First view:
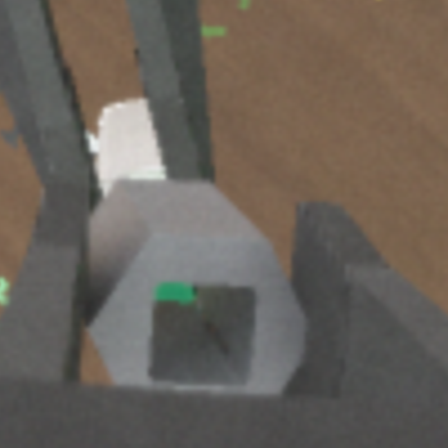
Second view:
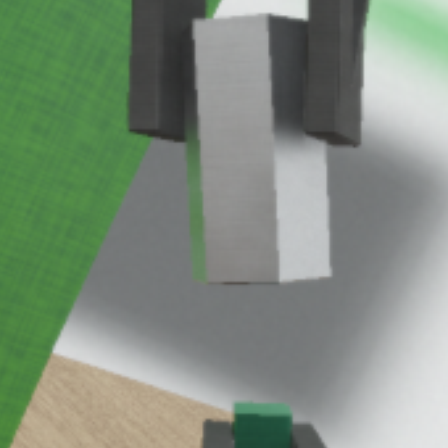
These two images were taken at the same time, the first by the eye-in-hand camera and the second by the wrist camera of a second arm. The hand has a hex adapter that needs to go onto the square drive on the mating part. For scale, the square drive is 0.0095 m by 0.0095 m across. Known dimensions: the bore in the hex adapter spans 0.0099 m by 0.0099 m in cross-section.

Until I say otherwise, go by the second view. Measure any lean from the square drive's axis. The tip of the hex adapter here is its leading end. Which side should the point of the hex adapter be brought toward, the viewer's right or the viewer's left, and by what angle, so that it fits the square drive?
The viewer's left, 5°
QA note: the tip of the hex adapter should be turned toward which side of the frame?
Left
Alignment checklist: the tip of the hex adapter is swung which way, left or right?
right
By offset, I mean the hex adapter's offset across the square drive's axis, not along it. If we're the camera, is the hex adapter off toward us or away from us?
toward us
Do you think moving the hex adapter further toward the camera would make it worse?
Yes
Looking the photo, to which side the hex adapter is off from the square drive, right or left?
Left
